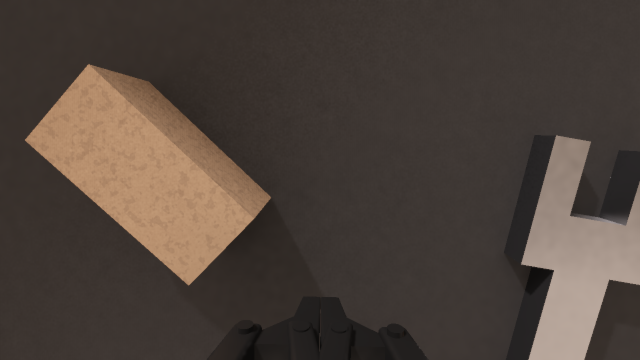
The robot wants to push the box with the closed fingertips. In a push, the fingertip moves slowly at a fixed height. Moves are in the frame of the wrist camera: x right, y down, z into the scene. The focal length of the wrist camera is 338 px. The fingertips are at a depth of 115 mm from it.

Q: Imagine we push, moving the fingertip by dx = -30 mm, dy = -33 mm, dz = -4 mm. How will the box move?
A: It slides along with almost no turn.
